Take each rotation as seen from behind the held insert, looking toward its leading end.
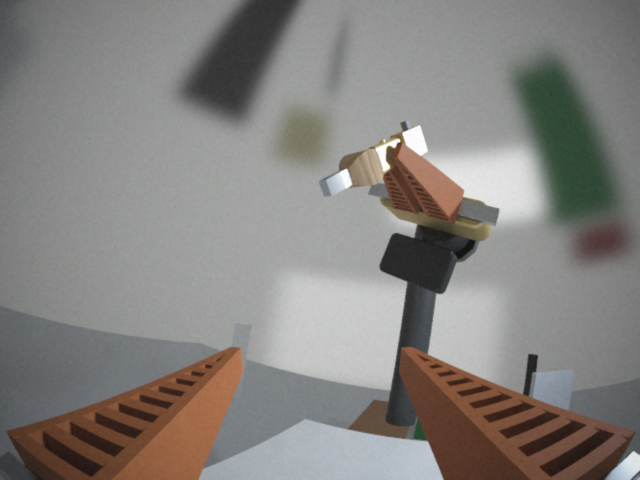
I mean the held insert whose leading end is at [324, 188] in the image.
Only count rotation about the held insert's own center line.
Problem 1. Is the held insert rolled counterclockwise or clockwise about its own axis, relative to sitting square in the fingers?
Clockwise
